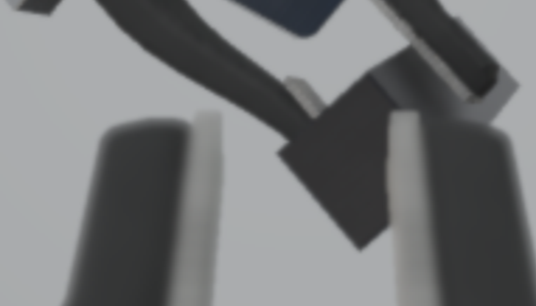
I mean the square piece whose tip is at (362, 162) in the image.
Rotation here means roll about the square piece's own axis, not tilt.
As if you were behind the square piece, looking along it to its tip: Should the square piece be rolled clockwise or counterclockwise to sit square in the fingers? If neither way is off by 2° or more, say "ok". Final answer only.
Clockwise
